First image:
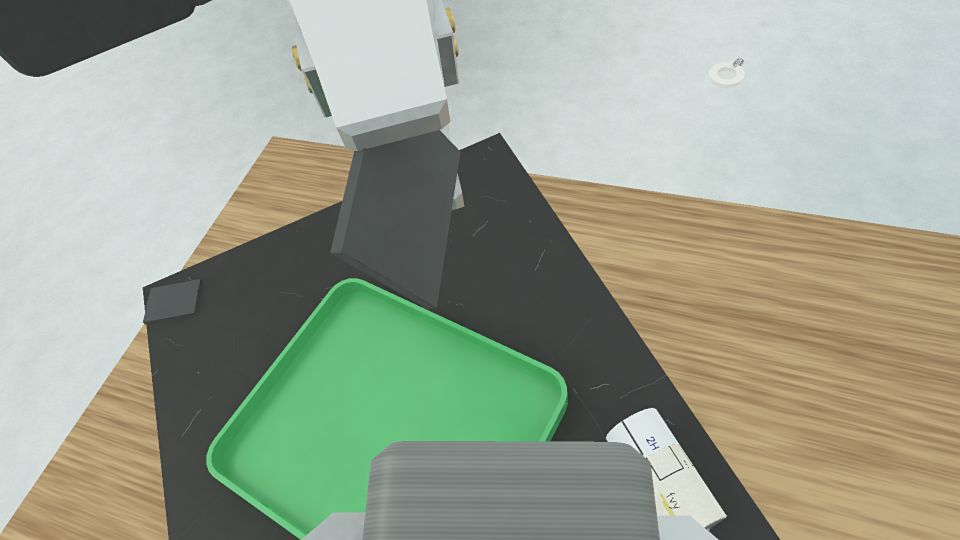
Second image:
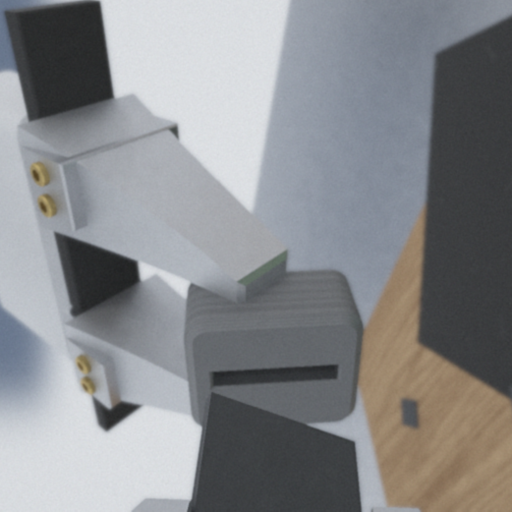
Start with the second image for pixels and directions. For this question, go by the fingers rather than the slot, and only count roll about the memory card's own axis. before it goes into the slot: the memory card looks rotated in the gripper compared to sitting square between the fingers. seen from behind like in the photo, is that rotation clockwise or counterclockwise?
clockwise
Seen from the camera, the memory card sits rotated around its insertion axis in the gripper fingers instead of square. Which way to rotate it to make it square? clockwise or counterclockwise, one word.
counterclockwise
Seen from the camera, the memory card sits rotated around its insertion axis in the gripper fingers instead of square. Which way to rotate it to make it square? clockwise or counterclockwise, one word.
counterclockwise
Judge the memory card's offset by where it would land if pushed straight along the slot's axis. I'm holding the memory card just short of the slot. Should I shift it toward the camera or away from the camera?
I should shift it away from the camera.
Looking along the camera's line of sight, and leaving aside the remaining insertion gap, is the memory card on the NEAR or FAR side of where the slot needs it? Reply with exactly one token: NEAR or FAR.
NEAR
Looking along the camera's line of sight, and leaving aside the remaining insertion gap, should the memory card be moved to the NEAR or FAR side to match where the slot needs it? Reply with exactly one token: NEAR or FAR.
FAR
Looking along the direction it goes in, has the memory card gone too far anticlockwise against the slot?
No
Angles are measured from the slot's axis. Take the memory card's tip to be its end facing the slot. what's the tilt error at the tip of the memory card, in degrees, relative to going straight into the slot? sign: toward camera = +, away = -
+5°
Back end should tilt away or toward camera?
toward
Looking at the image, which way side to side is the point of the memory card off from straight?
Right
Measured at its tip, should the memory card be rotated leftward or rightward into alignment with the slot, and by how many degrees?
Leftward, 7°
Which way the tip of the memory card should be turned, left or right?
It should be turned to the left.
